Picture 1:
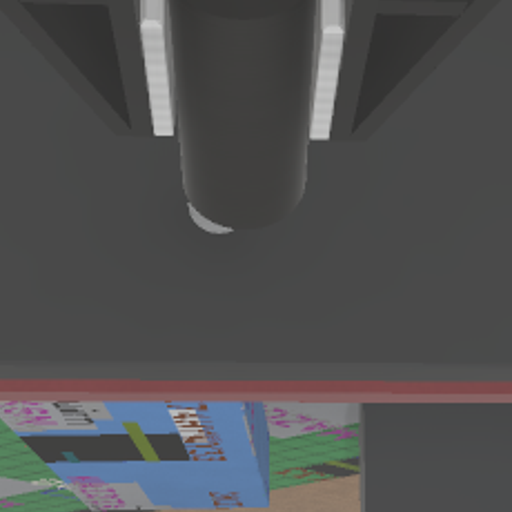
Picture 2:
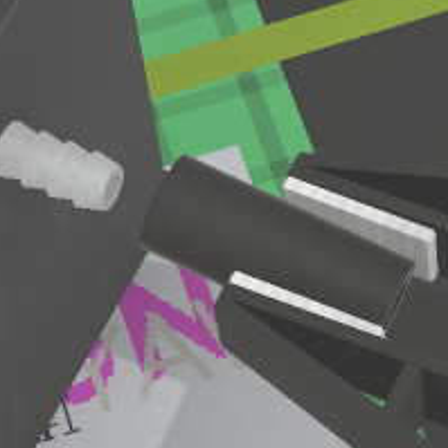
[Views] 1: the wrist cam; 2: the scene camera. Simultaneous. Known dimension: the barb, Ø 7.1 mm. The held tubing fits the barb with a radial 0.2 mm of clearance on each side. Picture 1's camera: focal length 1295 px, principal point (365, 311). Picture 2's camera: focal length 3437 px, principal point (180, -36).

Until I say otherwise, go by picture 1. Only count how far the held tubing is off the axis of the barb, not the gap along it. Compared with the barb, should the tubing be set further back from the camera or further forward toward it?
Further back
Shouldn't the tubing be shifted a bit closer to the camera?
No
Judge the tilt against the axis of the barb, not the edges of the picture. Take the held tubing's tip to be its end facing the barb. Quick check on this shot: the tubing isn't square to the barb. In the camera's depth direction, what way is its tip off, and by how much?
Toward the camera, 11°
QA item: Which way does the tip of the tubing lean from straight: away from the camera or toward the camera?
The tip leans 11° toward the camera.
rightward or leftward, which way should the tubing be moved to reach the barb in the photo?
leftward
